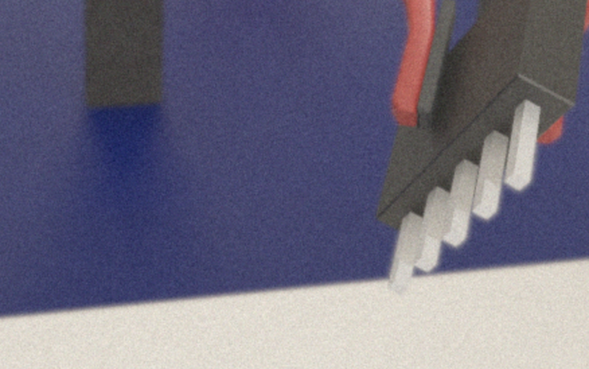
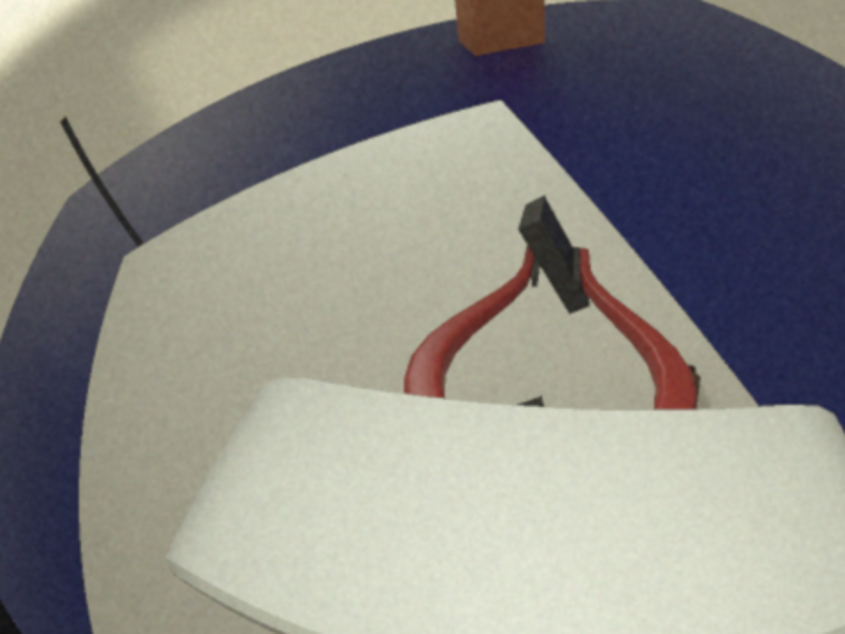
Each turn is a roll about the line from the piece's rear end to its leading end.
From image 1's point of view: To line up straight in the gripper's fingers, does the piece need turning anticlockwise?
yes
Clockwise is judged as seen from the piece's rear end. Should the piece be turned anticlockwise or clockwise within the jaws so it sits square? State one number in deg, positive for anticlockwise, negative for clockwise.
-30
